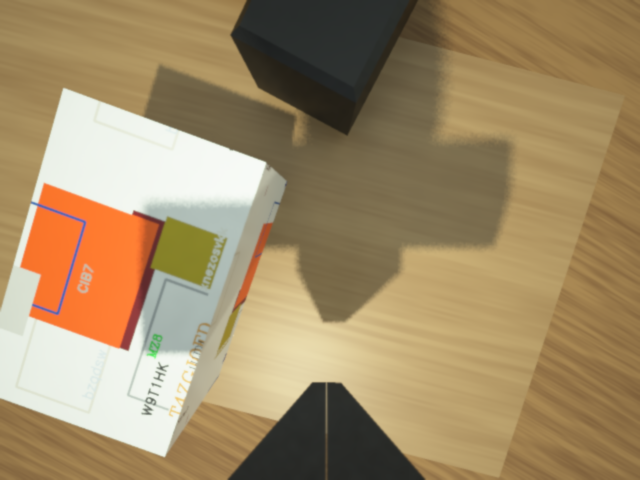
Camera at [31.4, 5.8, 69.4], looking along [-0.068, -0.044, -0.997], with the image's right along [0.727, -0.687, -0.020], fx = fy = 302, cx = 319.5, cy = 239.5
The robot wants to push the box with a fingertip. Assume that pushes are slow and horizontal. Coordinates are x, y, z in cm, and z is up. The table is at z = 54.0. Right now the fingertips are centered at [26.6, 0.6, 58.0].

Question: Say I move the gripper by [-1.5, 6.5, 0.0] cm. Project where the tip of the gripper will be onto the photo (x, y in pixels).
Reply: [184, 304]

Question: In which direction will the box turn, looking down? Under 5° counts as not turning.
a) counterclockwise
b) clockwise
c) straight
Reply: c
